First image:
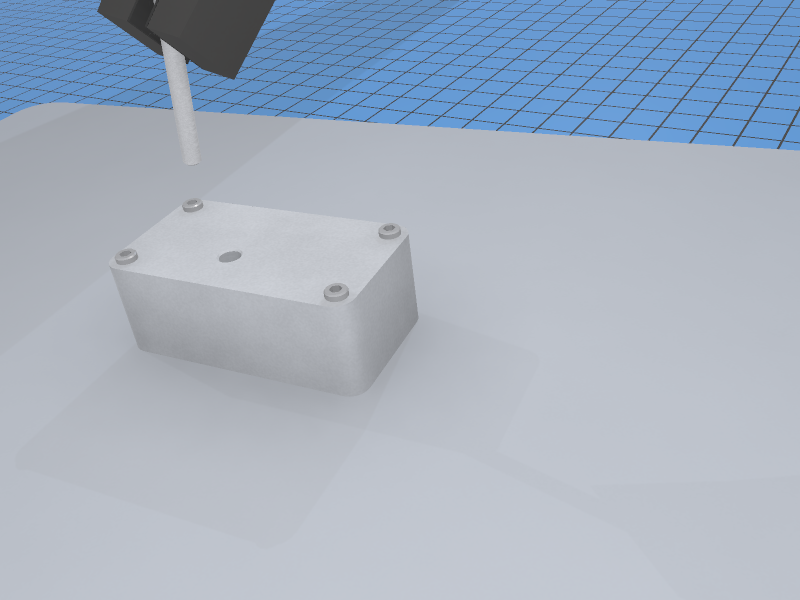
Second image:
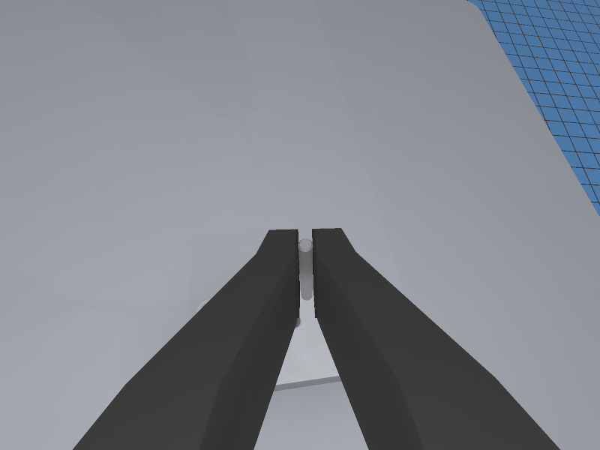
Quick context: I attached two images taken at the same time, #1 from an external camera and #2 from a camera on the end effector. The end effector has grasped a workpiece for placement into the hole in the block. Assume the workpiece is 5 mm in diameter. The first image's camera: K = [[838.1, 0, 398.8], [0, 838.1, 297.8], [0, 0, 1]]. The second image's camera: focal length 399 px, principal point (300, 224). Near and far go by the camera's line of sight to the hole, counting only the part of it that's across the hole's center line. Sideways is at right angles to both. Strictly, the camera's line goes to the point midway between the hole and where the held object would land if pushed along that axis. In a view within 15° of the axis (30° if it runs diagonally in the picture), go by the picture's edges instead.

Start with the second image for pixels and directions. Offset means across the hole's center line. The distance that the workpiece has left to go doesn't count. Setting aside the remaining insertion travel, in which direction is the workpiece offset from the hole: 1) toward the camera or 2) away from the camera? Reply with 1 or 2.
2
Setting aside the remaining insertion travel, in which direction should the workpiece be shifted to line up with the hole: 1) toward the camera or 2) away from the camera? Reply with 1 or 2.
1
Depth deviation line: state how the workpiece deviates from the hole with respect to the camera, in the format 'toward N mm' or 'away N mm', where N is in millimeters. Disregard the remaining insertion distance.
away 3 mm
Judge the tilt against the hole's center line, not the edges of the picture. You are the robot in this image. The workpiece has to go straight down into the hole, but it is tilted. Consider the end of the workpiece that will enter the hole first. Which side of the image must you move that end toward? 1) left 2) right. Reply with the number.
1
